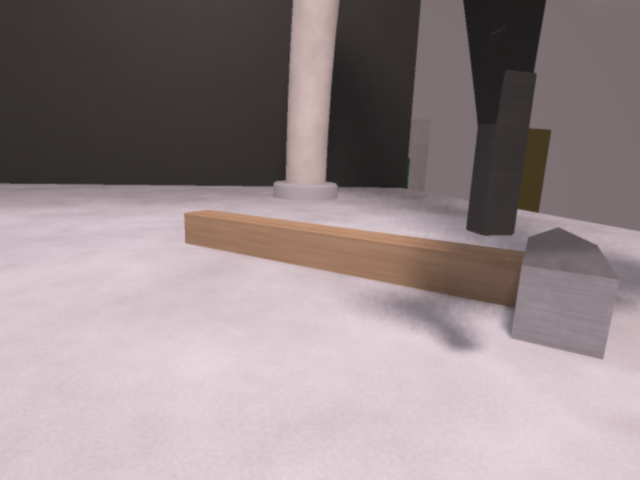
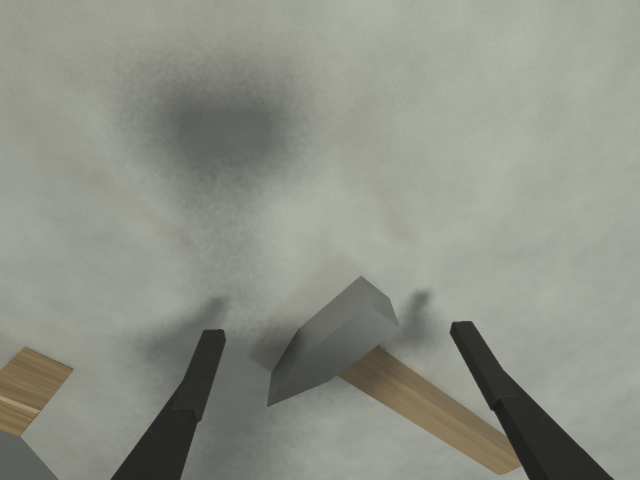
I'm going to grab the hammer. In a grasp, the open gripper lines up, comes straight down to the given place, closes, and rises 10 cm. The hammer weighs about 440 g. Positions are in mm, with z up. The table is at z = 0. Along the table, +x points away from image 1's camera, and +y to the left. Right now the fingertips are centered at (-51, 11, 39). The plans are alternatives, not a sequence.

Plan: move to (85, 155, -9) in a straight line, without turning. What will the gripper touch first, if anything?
The hammer

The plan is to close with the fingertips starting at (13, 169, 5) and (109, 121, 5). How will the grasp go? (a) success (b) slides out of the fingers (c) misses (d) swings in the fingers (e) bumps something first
d

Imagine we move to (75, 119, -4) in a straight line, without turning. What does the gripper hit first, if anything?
The hammer

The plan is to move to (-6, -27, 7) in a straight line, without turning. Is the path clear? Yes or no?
No
